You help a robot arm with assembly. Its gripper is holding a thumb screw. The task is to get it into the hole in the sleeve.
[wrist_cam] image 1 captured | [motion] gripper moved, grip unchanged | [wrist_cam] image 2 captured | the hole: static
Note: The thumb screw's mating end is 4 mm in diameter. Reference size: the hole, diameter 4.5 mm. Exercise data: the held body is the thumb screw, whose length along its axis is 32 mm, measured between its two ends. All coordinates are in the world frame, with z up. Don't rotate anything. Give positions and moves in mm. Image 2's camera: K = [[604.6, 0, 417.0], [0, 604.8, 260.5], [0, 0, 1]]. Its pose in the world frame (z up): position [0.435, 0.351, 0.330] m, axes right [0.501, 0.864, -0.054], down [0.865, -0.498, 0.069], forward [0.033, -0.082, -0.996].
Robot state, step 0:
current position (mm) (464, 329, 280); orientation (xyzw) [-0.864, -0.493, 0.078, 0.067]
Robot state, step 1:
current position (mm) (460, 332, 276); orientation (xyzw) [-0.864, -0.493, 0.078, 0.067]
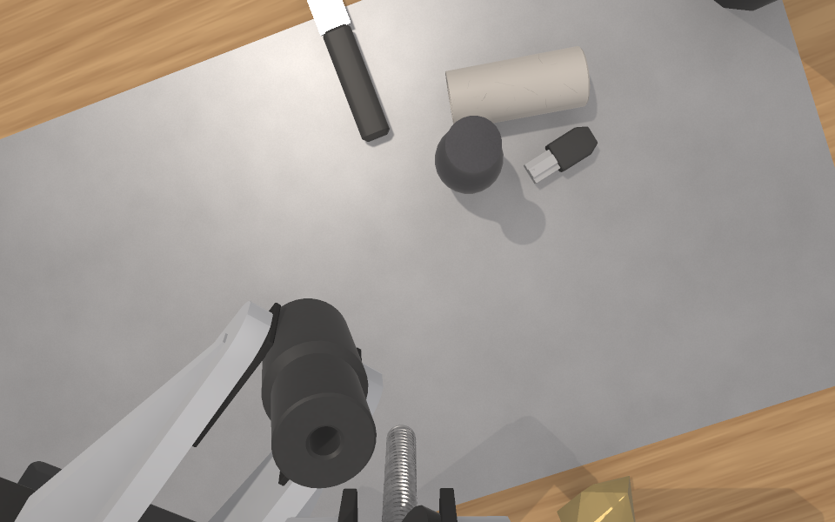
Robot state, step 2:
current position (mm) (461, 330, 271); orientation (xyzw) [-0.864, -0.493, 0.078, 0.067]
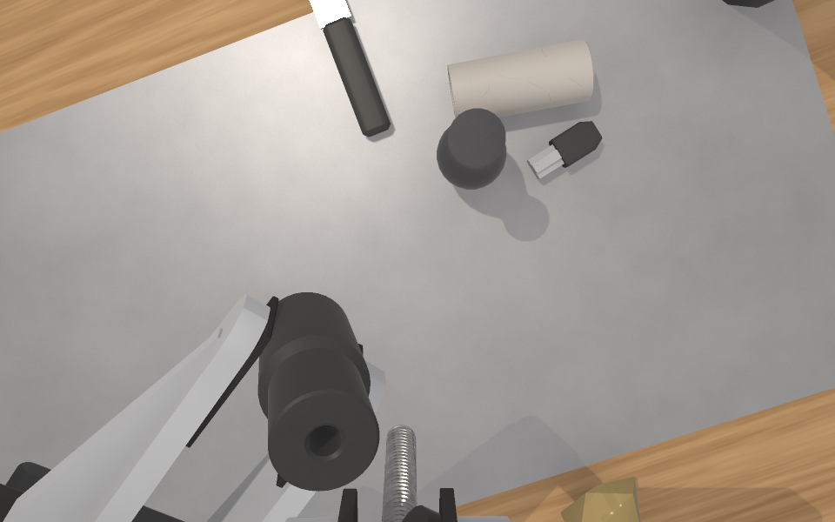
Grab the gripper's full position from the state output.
(461, 330, 271)
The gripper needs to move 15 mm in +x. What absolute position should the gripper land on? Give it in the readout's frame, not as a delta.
(476, 330, 271)
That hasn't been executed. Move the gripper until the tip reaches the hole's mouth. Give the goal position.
(456, 321, 273)
